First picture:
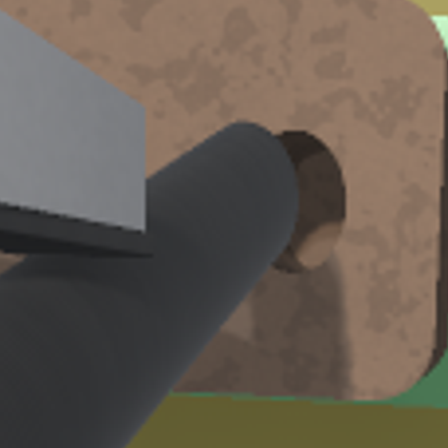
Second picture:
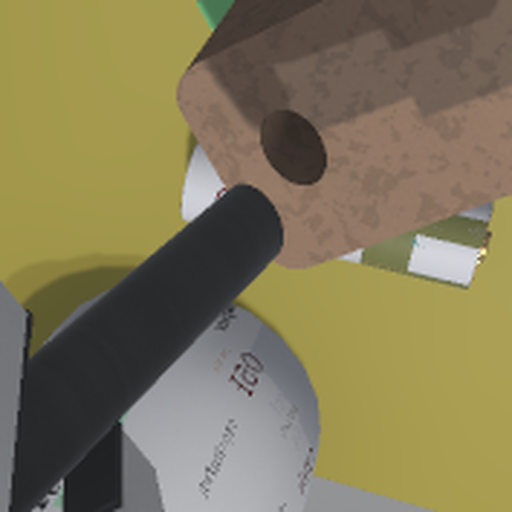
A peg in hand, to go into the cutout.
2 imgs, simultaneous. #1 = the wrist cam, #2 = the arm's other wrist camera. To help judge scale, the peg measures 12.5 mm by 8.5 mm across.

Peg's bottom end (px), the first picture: [247, 195]
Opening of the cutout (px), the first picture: [294, 202]
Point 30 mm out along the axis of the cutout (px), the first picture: [244, 185]
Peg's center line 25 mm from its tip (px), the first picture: [189, 249]
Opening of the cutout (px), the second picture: [293, 148]
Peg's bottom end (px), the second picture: [253, 222]
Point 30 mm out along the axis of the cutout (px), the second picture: [245, 241]
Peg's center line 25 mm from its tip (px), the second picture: [188, 283]
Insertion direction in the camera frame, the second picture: [0.34, -0.62, 0.70]
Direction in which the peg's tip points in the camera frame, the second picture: [0.44, -0.46, 0.77]
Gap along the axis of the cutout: 26 mm
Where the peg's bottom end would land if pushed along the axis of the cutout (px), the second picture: [293, 144]
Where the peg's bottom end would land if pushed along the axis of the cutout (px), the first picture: [290, 208]

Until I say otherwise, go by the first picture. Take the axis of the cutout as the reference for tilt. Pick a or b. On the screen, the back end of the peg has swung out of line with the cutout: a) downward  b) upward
a

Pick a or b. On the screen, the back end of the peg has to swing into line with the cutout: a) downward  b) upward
b

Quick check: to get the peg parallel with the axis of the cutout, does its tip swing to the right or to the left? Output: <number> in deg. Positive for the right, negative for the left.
-1

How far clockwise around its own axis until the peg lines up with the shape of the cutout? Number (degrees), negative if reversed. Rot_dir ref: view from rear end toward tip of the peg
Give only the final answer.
2

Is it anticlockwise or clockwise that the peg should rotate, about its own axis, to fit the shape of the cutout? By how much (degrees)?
2° clockwise

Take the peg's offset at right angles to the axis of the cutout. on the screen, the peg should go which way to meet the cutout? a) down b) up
b

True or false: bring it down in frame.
False
